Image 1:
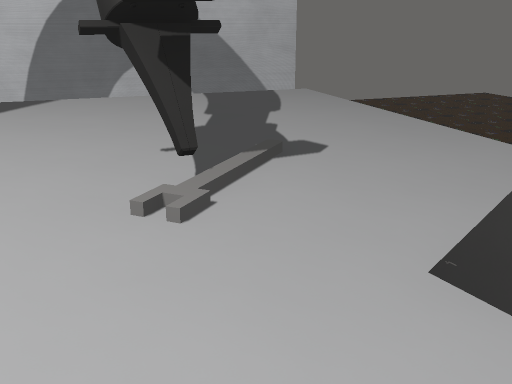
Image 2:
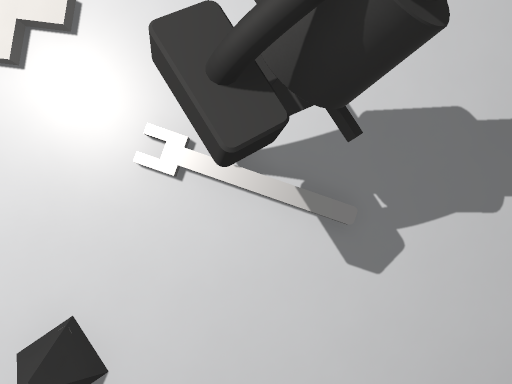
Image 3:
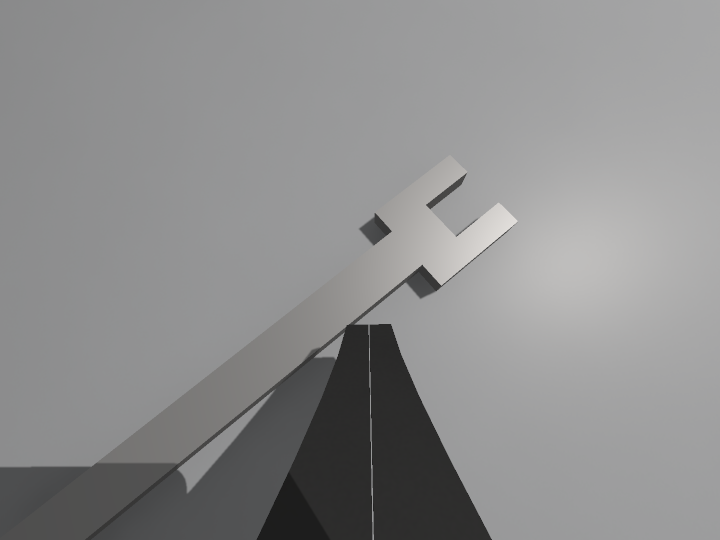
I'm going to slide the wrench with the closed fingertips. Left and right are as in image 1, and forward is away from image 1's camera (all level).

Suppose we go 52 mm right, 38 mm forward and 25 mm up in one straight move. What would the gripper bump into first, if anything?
Nothing
